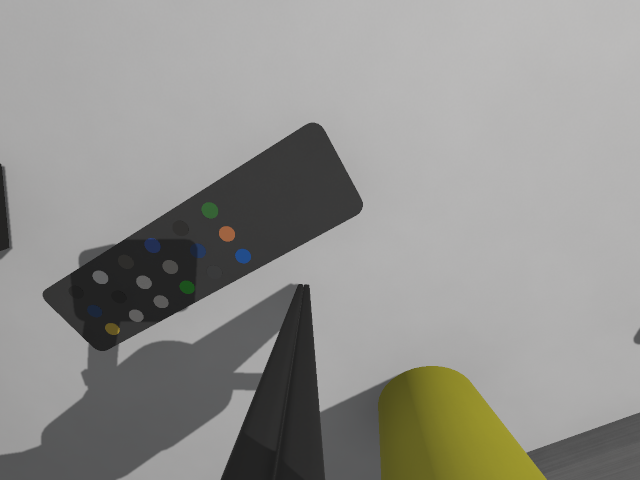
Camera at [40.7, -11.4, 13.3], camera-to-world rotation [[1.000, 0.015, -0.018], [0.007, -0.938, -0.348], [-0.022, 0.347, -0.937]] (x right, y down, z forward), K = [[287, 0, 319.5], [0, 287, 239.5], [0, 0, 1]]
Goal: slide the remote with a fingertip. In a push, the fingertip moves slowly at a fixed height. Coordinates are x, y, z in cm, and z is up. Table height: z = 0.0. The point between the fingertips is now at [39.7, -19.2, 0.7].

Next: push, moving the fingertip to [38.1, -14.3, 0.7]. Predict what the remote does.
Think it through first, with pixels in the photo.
The push goes from [304, 298] to [267, 203].
In the photo, it goes mostly up.
The center of mass is at [198, 247].
The push's line passes right of the center of mass.
Pushing up, right of the center of mass, turns it counterclockwise.
Answer: It slides, and turns counterclockwise by about 20° (seen from above).

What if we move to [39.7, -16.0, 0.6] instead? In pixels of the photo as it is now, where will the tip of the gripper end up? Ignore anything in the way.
[303, 238]

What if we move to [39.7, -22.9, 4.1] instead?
[299, 414]

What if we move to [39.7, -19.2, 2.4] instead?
[301, 318]

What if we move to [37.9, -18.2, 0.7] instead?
[267, 281]
